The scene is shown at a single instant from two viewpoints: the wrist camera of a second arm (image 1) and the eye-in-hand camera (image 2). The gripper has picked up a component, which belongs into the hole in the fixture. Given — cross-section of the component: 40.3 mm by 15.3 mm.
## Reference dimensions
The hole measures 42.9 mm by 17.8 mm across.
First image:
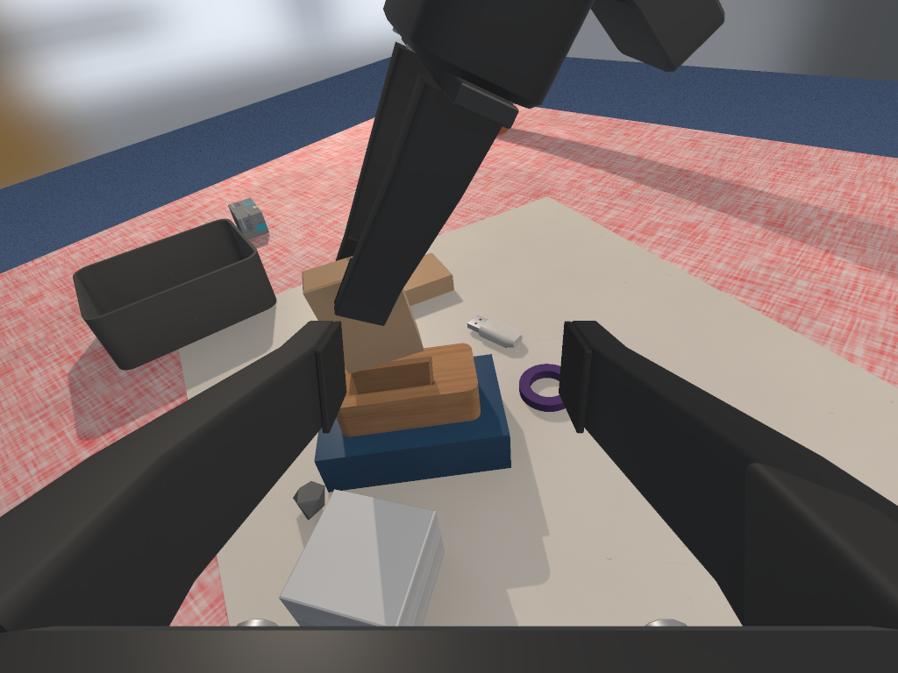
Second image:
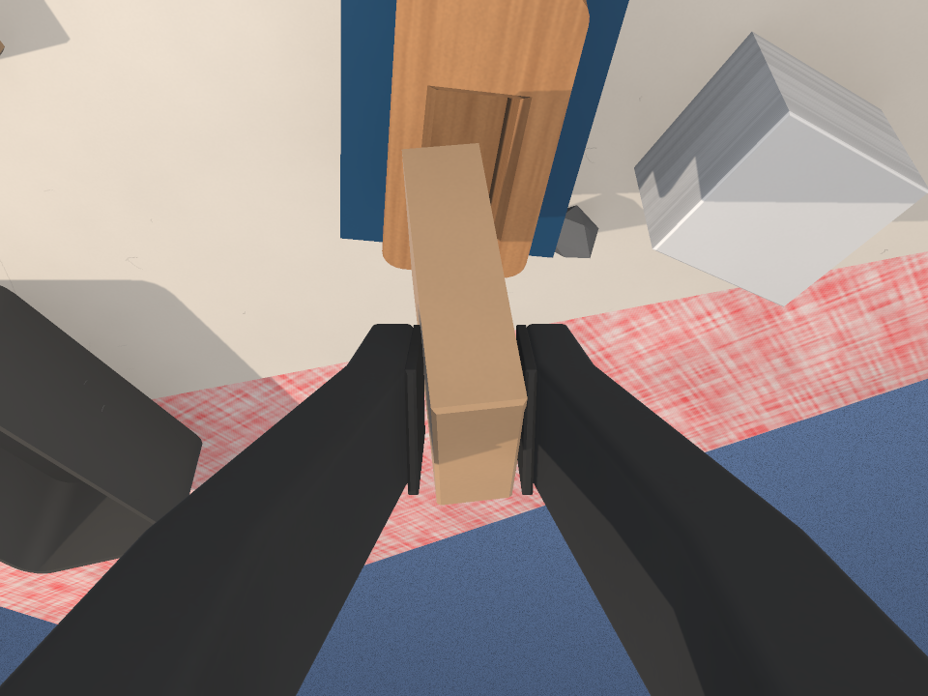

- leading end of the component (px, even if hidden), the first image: [384, 352]
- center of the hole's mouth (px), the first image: [388, 375]
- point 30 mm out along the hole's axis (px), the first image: [378, 332]
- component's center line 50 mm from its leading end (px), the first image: [353, 283]
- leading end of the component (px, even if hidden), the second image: [441, 213]
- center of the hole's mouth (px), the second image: [465, 181]
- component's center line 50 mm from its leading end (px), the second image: [470, 414]
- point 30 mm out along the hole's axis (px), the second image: [466, 274]
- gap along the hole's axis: 11.7 mm
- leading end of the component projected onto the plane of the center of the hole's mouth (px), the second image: [442, 179]
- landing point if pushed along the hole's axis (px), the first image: [388, 368]
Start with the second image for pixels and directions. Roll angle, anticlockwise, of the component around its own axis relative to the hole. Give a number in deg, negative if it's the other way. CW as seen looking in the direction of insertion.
7
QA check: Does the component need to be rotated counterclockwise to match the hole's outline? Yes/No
No
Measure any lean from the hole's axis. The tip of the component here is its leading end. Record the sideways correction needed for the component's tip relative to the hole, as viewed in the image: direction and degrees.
Right, 7°
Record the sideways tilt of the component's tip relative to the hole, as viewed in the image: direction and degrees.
Left, 7°
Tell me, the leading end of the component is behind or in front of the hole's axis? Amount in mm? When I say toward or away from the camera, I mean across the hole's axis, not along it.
in front, 0.5 mm
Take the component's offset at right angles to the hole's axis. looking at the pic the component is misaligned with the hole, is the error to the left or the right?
to the left
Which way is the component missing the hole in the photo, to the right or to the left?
It's missing it to the left.
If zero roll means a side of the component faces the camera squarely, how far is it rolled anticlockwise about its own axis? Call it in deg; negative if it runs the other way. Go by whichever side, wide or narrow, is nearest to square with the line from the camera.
-5
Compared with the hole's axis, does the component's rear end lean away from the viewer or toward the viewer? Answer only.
away
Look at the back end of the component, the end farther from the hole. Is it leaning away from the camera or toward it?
Away
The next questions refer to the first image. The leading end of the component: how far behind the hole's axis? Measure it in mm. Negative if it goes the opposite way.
5.3
